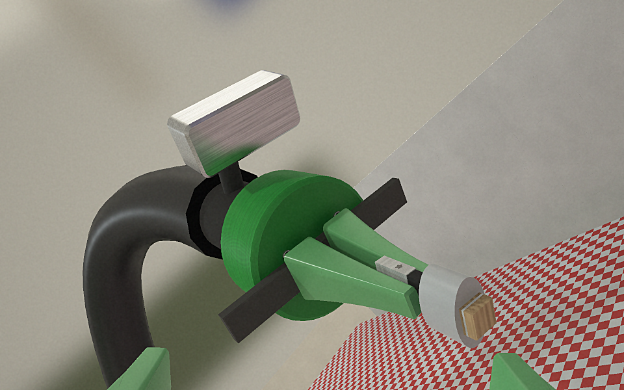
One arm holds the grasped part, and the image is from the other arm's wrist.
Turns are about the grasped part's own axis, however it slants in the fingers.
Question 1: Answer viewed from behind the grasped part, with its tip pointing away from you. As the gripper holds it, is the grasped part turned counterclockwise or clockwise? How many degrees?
7.1 degrees counterclockwise
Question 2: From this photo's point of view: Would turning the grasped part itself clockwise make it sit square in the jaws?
no
